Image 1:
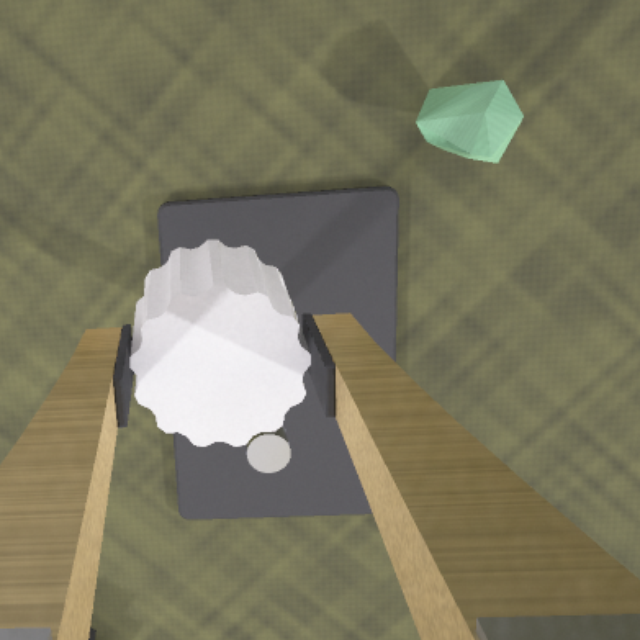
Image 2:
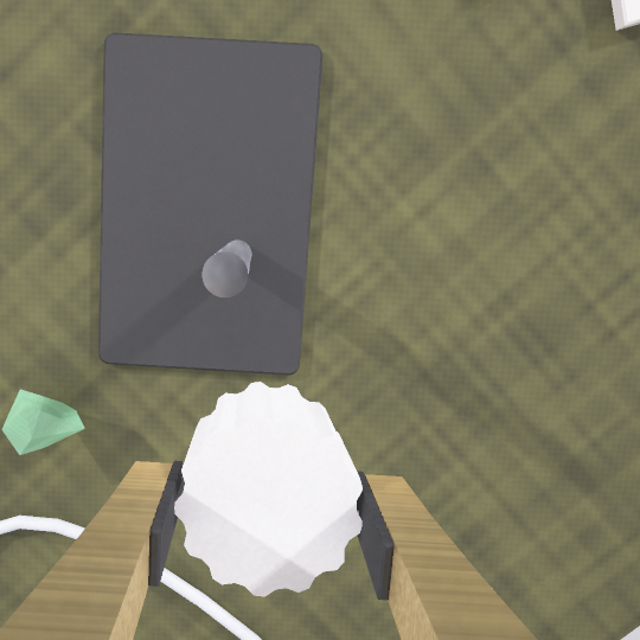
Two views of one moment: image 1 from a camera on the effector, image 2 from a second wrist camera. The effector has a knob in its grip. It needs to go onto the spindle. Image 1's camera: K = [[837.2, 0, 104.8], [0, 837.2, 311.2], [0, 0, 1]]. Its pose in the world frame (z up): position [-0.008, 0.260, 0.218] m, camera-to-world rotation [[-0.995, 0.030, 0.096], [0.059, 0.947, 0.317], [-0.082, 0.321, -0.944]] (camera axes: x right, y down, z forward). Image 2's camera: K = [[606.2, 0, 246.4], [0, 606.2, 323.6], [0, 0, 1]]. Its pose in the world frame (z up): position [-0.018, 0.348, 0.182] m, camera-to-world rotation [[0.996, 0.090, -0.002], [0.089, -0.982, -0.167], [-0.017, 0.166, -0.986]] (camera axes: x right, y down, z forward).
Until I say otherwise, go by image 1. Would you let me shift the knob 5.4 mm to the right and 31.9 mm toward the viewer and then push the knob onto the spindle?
No. That move goes the wrong way. Tilt the knob's back end 3° toward the viewer, pivoting on its leading end. Shift the knob 5.4 mm to the right and 31.9 mm away from the viewer. Then push it straight on.
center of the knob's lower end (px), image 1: [213, 313]
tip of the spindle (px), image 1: [268, 453]
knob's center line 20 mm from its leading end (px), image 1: [218, 363]
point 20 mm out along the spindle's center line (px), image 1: [281, 510]
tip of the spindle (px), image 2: [225, 274]
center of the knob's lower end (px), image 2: [266, 455]
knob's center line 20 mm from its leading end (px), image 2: [268, 500]
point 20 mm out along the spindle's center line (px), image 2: [217, 286]
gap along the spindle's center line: 6.4 mm
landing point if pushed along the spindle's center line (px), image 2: [265, 442]
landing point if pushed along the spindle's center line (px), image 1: [211, 302]
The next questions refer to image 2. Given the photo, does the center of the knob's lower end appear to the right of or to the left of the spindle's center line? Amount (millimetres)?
right, 7.5 mm
